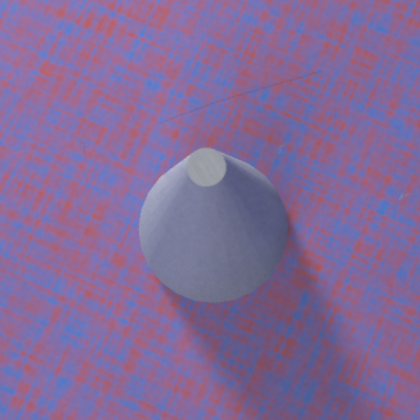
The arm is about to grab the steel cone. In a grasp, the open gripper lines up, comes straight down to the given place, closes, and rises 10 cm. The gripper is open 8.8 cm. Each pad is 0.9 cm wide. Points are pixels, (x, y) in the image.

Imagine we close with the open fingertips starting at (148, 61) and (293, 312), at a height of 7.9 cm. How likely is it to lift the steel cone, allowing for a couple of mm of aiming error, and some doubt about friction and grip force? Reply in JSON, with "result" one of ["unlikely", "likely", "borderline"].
{"result": "borderline"}
